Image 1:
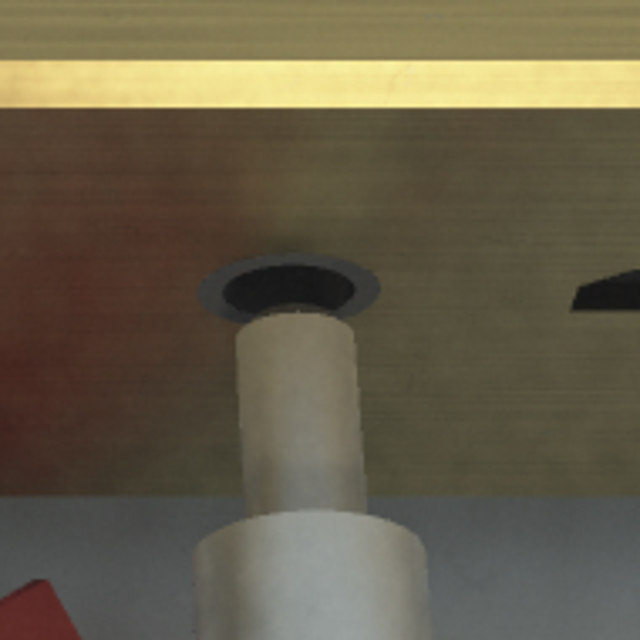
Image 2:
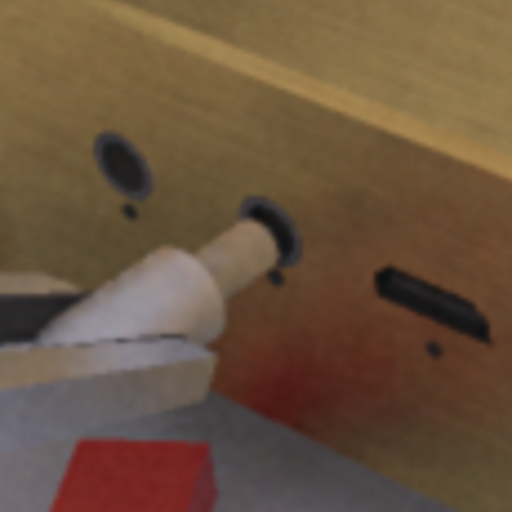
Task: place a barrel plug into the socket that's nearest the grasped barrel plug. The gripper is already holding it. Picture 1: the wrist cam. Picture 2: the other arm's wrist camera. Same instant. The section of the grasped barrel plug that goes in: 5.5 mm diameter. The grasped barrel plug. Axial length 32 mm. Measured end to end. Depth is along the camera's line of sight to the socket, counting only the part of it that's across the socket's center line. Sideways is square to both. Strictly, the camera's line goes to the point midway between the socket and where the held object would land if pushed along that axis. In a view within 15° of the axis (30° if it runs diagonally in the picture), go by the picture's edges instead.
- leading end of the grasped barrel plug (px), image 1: (293, 322)
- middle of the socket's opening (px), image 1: (288, 291)
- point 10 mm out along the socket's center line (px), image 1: (300, 505)
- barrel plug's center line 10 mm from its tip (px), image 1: (306, 534)
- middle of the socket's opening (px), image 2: (270, 231)
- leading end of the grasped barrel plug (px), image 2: (262, 240)
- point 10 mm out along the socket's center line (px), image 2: (203, 283)
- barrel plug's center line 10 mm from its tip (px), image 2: (193, 288)
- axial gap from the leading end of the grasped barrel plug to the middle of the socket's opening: 1 mm
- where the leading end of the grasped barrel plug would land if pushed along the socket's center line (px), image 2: (272, 232)
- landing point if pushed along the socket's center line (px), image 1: (292, 291)

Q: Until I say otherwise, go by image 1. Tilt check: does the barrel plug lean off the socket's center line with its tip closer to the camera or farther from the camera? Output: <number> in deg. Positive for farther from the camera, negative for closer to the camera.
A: +3.0

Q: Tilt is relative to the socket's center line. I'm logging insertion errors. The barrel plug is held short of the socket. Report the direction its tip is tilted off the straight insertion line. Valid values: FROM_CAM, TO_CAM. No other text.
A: FROM_CAM

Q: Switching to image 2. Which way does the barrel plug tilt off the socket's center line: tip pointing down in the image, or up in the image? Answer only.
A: down

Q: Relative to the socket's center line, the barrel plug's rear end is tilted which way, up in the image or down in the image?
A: up
